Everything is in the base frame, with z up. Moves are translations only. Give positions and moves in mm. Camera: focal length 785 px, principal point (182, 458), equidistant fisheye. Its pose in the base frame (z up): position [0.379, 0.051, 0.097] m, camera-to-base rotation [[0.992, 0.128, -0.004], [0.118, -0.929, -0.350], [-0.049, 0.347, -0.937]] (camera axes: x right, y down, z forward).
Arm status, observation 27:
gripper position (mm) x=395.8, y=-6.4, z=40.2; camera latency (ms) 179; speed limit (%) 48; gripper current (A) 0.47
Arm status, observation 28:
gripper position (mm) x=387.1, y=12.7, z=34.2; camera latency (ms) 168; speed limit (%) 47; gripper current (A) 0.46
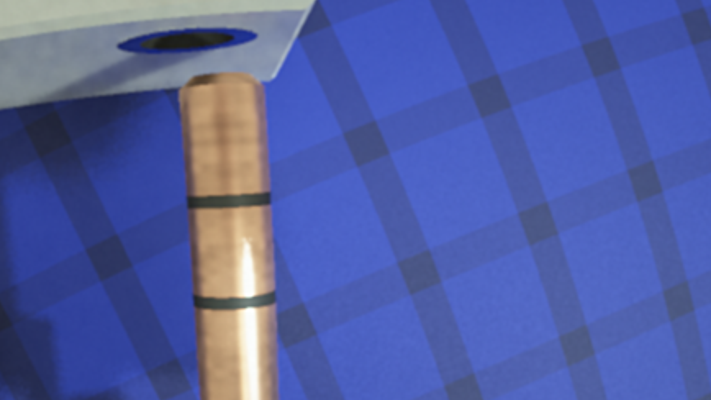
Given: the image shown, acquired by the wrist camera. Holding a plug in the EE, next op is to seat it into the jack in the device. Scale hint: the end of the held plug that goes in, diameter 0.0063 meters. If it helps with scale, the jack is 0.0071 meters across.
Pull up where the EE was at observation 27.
x=395.8, y=-6.4, z=40.2
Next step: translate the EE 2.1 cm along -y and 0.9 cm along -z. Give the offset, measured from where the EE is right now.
x=0.0, y=-21.0, z=-9.0
